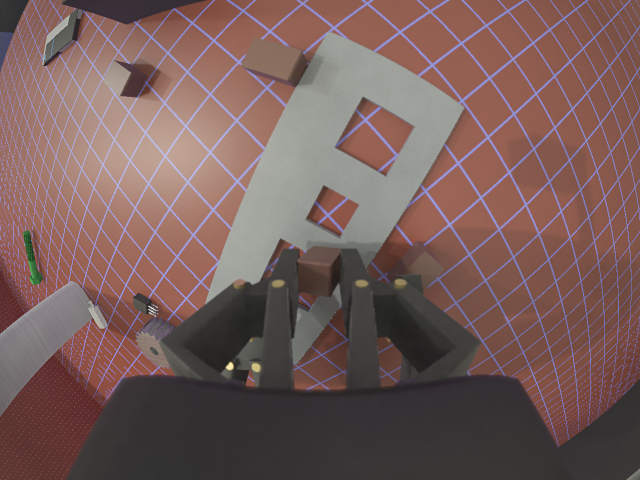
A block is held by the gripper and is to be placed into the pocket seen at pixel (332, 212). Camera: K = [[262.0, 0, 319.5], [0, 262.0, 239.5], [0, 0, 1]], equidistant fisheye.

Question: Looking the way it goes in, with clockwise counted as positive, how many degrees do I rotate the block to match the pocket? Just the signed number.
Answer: +28
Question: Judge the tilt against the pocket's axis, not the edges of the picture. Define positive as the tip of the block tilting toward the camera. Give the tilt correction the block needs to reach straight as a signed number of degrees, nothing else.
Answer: 4
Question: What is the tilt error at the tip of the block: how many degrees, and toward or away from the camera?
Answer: 4° away from the camera
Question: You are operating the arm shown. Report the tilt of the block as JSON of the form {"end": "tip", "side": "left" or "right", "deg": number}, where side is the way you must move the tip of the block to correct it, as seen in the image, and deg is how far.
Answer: {"end": "tip", "side": "left", "deg": 11}
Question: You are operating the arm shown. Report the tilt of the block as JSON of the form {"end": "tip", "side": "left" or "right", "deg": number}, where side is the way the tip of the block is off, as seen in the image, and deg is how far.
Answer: {"end": "tip", "side": "right", "deg": 11}
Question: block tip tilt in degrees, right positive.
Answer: 11
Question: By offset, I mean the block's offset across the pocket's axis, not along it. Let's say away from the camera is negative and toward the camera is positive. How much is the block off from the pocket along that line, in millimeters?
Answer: -26.7 mm
